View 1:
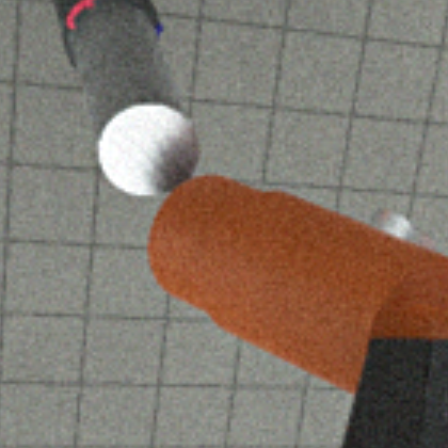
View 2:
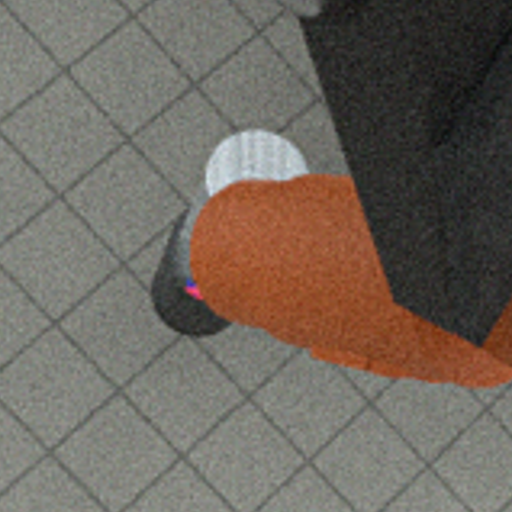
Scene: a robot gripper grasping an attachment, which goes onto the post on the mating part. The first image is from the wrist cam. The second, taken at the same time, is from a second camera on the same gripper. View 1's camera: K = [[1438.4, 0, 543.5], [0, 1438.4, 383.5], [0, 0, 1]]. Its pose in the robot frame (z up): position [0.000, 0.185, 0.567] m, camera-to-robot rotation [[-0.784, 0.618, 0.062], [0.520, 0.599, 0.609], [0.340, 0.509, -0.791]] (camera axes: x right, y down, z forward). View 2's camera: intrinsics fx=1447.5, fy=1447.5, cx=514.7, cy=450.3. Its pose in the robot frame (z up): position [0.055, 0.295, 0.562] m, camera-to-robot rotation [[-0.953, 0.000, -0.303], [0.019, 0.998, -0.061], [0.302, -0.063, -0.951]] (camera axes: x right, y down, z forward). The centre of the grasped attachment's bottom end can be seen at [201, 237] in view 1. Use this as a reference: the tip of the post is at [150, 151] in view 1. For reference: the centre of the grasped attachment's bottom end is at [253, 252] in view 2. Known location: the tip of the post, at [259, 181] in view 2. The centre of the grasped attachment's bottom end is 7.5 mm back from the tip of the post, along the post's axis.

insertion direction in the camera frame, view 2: [-0.30, 0.06, 0.95]
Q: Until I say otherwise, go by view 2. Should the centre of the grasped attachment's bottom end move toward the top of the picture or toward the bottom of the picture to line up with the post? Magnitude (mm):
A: 10 mm up
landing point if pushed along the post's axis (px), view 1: [193, 212]
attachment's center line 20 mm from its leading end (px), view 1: [305, 283]
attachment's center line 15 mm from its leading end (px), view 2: [330, 264]
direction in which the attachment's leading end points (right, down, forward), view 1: [-0.75, -0.33, 0.57]
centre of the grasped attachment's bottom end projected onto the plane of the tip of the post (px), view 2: [245, 264]
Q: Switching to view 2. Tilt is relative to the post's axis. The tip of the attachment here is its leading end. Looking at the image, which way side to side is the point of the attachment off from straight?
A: Left
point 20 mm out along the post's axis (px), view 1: [171, 217]
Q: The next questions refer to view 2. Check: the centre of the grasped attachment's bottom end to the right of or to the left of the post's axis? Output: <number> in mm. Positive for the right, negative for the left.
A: -2
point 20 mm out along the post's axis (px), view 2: [284, 135]
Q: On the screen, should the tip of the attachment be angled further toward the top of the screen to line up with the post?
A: No
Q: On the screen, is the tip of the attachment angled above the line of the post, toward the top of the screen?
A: Yes
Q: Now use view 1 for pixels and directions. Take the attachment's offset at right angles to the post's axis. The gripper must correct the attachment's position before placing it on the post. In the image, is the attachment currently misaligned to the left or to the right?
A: To the right
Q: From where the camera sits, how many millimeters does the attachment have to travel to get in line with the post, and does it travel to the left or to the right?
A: 3 mm, to the left
